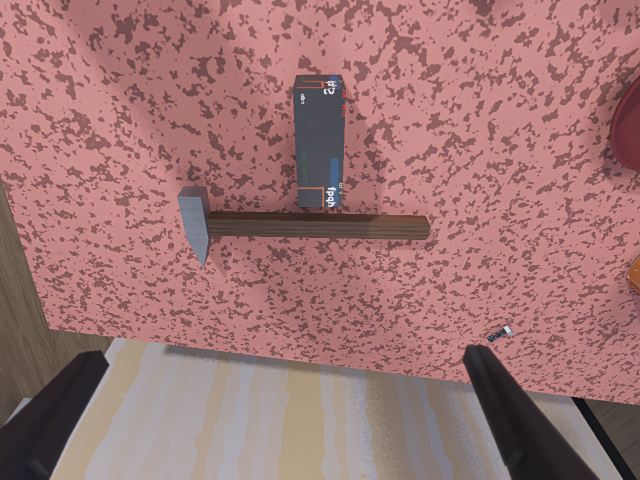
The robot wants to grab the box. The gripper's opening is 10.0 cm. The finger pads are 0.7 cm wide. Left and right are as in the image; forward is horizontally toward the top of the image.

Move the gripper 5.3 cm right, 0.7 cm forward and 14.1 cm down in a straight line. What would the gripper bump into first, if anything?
Nothing
